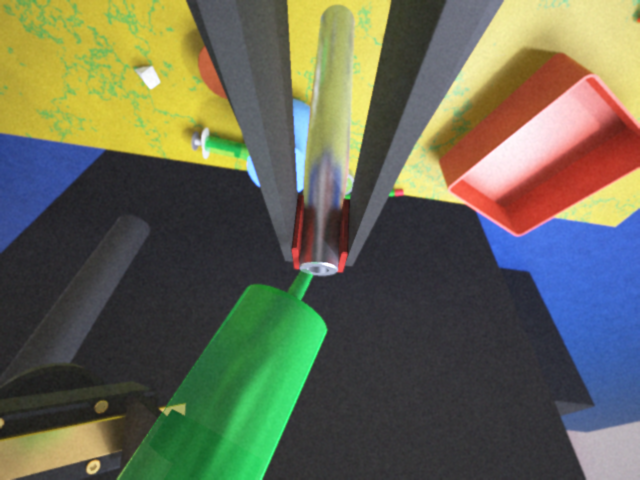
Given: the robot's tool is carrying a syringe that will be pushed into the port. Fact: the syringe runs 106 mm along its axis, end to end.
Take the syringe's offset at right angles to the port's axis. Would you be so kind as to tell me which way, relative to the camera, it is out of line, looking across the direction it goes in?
Toward the camera

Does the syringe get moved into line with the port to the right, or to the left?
right

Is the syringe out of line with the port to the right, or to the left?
left

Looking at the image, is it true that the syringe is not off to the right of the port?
Yes

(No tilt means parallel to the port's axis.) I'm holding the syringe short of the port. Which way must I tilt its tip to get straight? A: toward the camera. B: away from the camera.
A

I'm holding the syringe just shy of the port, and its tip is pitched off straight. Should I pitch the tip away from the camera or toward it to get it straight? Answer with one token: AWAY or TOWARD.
TOWARD

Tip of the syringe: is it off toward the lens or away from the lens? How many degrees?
Away from the lens, 15°

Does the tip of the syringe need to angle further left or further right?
Further left
